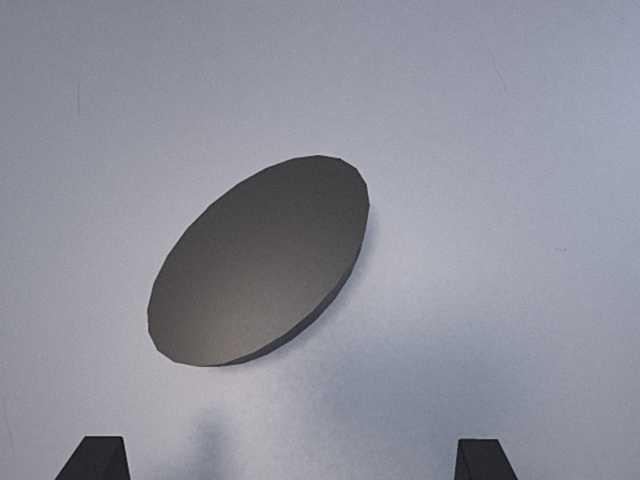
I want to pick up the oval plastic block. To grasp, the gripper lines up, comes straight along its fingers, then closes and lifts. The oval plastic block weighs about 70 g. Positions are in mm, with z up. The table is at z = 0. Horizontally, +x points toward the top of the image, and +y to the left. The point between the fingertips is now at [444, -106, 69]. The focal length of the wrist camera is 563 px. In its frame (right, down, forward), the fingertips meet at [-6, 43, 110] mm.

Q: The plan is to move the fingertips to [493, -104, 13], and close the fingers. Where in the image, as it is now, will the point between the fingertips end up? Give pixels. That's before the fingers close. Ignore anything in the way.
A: [296, 264]

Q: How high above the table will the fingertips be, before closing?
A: 13 mm

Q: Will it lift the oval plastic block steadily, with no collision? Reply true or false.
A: false

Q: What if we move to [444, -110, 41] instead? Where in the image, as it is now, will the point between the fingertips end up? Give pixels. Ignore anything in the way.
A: [315, 443]

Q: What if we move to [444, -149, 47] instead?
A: [483, 447]
